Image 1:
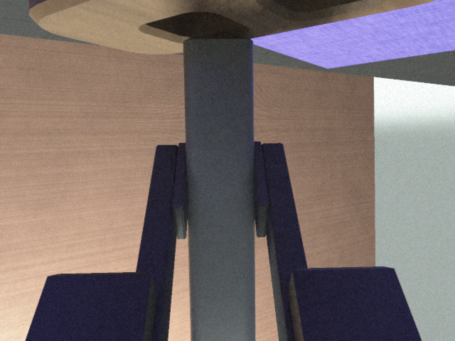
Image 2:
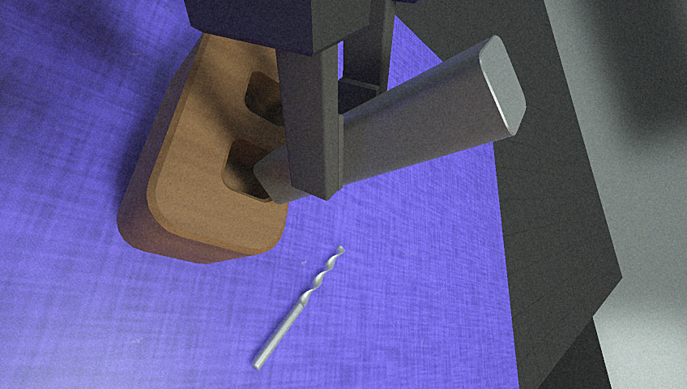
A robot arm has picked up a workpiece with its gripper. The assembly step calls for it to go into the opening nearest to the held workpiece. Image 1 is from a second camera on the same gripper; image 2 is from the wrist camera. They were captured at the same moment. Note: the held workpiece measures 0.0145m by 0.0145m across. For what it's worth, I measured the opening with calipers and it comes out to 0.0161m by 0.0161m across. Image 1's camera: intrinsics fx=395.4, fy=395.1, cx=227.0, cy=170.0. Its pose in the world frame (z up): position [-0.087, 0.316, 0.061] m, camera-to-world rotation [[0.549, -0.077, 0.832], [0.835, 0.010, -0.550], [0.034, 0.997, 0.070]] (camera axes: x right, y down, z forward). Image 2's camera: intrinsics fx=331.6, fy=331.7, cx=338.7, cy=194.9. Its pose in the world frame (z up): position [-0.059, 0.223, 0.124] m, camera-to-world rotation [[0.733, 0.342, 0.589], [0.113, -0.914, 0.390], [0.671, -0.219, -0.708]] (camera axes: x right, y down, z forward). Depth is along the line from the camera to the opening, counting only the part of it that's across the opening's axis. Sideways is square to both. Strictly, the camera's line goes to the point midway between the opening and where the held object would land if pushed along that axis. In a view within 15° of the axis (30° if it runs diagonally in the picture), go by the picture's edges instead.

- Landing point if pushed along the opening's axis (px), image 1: (217, 37)
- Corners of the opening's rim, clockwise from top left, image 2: (235, 133), (281, 155), (272, 201), (222, 182)
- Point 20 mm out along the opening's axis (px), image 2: (292, 146)
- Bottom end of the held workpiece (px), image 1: (218, 45)
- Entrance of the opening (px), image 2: (254, 168)
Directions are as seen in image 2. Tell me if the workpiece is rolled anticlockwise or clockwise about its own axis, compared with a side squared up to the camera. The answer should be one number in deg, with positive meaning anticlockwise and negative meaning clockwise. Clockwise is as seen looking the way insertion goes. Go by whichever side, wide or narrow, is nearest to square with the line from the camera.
14
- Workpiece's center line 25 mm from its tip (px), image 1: (220, 160)
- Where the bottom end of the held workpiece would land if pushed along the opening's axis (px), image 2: (276, 177)
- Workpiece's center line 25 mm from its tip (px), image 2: (333, 153)
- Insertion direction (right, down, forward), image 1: [-0.03, -1.00, -0.07]
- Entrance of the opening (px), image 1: (195, 30)
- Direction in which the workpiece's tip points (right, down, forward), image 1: [-0.01, -0.99, -0.10]
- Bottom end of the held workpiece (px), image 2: (279, 175)
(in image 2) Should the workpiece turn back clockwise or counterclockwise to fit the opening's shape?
counterclockwise
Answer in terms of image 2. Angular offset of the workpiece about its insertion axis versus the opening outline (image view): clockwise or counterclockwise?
clockwise
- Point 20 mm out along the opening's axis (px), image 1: (199, 129)
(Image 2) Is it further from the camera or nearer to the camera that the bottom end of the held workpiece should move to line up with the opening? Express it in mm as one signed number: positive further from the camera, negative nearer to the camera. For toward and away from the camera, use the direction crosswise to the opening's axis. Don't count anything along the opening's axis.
-5
